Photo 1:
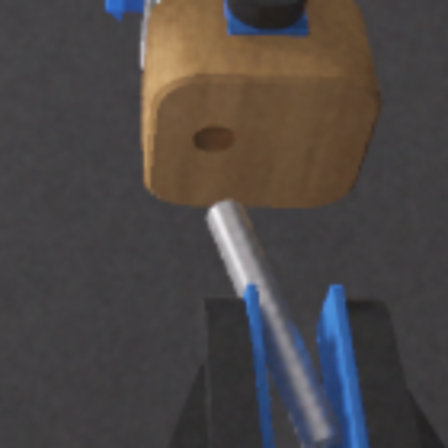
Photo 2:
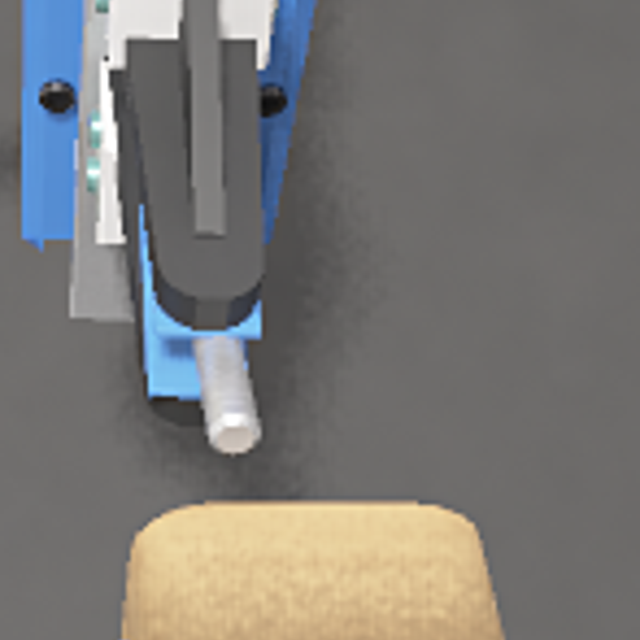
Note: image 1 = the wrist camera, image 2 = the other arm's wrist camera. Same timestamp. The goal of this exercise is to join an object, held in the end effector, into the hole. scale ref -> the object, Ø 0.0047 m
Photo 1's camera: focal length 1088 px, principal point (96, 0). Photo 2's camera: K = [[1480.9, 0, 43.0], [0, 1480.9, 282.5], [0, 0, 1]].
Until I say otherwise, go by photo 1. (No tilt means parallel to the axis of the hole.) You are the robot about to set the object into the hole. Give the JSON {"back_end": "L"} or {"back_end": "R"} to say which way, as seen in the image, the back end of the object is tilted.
{"back_end": "R"}

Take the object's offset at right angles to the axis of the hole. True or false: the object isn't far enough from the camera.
True

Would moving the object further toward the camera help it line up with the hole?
No

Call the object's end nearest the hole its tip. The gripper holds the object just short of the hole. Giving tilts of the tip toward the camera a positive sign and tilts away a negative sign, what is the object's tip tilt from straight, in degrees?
+3°
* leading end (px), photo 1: (222, 208)
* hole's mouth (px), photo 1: (214, 139)
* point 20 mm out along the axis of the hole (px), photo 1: (225, 273)
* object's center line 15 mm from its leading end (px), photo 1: (269, 316)
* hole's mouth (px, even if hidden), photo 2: (276, 556)
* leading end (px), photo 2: (235, 439)
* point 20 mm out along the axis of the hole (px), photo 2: (251, 372)
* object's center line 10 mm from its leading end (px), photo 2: (222, 375)
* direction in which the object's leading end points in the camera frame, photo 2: [0.01, 0.51, -0.86]
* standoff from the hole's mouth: 12.2 mm
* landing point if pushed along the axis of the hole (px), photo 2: (249, 556)
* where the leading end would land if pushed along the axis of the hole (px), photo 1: (215, 128)
